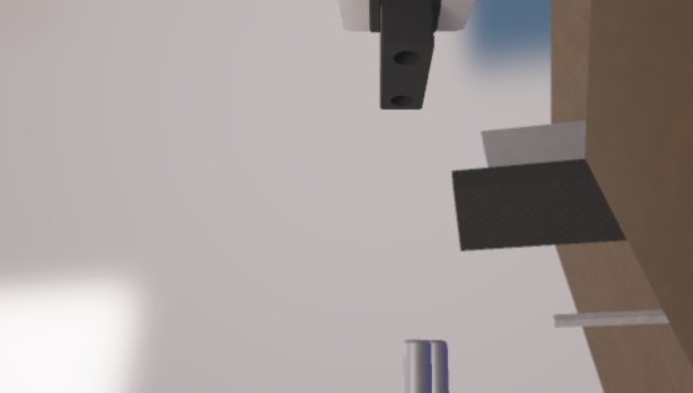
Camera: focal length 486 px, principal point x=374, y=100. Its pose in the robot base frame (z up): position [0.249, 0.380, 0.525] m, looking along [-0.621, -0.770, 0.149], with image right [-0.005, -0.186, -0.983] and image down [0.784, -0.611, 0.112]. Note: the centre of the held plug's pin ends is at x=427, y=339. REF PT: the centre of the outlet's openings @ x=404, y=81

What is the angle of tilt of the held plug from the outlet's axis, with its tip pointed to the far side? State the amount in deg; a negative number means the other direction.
-1.0

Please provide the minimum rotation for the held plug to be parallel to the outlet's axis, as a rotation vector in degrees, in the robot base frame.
[0, 2, 1]

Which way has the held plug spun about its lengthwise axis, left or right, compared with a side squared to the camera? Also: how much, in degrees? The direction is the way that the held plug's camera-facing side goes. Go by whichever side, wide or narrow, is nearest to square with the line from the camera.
left, 9.5°

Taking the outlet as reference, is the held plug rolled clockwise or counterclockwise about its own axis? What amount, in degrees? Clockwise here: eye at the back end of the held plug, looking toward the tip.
counterclockwise, 15.0°

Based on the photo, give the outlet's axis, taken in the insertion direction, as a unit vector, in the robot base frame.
[-0.98, 0.19, -0.03]

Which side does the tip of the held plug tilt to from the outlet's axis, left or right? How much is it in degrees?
right, 2.0°

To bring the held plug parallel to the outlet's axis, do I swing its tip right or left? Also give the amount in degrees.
left, 2.0°

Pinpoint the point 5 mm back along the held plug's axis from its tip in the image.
x=427, y=373

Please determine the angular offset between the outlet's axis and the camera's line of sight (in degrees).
60.8°

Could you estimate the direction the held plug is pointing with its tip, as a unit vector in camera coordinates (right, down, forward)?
[0.03, -0.90, 0.44]

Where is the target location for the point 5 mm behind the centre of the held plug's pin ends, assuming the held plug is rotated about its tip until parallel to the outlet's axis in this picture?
x=428, y=373

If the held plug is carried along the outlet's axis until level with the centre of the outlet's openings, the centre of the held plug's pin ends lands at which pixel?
x=415, y=79
